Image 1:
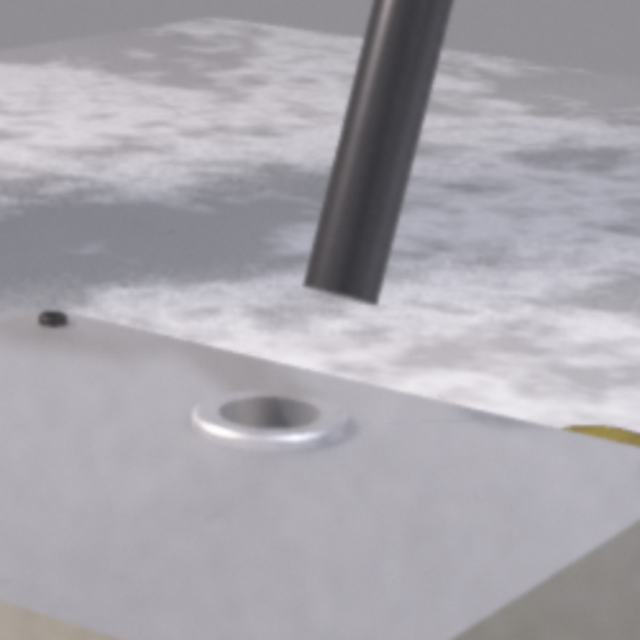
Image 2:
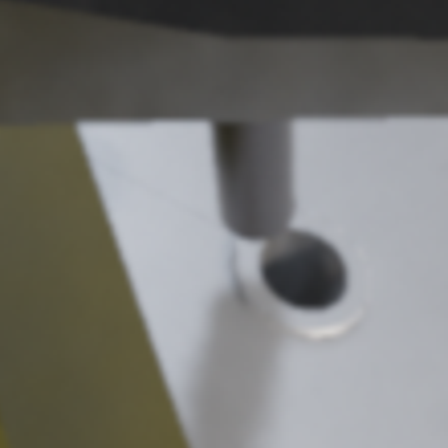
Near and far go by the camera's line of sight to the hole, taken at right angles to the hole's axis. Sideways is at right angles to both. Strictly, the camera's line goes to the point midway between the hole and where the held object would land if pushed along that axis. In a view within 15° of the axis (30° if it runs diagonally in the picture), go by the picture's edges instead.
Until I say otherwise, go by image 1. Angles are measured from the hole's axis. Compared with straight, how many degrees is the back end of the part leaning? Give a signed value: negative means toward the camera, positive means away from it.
+17°
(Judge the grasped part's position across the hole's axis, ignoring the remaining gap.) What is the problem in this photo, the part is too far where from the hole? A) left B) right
B
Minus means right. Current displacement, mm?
-7.9 mm
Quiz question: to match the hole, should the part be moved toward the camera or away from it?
Toward it
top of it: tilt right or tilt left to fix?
left
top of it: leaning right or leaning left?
right
